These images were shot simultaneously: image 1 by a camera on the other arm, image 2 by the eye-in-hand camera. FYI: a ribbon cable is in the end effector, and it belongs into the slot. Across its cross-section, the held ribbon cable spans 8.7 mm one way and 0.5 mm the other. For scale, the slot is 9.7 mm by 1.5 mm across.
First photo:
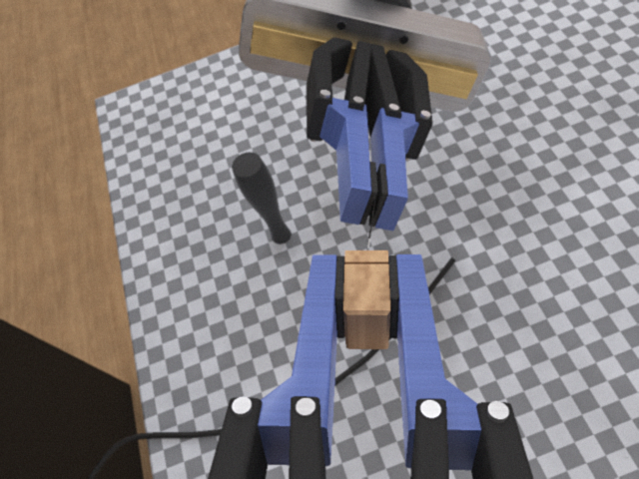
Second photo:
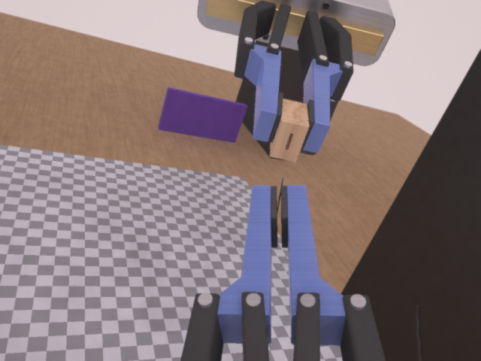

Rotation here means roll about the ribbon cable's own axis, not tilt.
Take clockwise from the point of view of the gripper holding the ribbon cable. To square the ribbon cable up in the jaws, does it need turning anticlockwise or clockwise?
anticlockwise

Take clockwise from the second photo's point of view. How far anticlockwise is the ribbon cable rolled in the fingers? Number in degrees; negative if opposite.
-10.9

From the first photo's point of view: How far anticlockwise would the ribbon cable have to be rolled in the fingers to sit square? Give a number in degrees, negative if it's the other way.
-10.9
